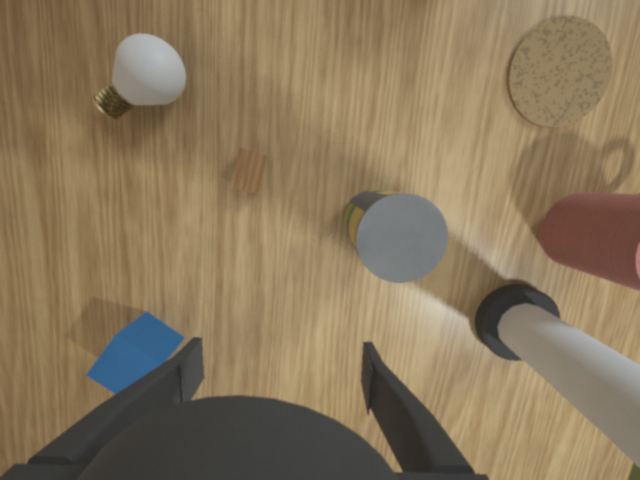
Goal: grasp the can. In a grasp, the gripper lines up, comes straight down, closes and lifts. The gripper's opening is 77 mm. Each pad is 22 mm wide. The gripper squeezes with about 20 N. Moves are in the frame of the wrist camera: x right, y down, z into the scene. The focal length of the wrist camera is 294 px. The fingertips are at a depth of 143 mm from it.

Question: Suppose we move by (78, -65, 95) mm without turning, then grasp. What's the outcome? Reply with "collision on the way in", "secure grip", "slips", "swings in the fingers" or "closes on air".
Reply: secure grip

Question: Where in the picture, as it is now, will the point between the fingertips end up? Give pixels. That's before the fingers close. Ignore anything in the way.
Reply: (394, 231)
